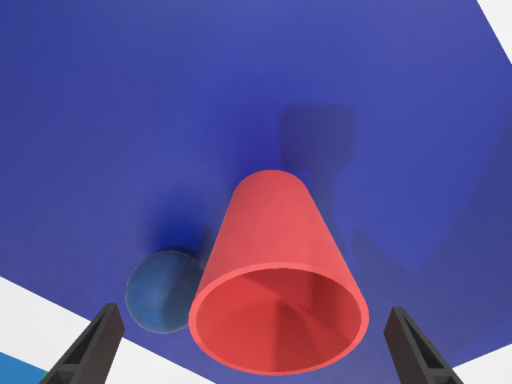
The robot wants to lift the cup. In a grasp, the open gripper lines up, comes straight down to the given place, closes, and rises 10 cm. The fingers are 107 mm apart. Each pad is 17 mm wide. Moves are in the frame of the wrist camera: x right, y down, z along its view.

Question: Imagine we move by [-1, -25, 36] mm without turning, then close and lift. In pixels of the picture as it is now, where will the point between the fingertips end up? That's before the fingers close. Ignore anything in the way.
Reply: [252, 241]

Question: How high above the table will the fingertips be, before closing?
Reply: 79 mm

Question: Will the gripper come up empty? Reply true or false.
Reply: true

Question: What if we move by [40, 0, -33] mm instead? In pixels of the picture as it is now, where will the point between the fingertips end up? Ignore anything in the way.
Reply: [387, 363]

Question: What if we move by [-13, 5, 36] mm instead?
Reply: [229, 299]

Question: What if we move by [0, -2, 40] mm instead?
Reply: [254, 284]

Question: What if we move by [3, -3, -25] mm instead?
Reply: [263, 341]
